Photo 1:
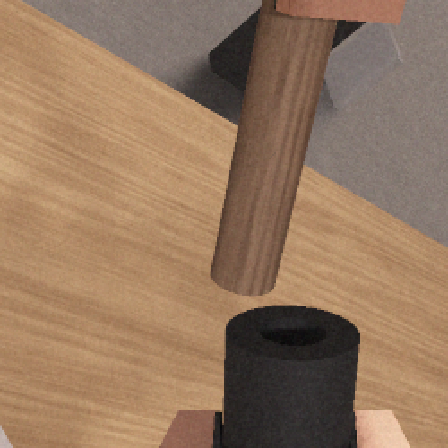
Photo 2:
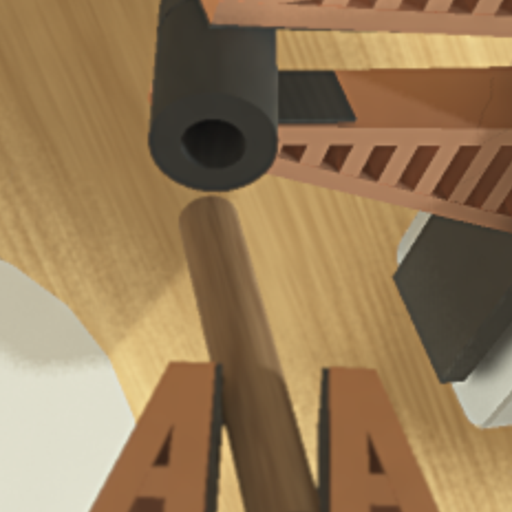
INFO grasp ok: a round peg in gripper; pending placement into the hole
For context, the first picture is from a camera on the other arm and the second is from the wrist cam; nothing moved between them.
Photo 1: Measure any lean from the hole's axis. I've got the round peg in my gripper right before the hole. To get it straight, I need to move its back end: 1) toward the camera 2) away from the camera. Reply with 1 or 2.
2
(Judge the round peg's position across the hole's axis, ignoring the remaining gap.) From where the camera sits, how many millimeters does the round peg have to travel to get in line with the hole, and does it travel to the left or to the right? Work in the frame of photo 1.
5.4 mm, to the right
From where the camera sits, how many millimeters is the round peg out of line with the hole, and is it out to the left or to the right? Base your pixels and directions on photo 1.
5.4 mm, to the left
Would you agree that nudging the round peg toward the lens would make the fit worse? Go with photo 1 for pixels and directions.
Yes
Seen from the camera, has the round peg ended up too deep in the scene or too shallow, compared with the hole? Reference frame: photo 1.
Too shallow
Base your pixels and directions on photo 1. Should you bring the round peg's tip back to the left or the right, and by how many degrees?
The right, 9°
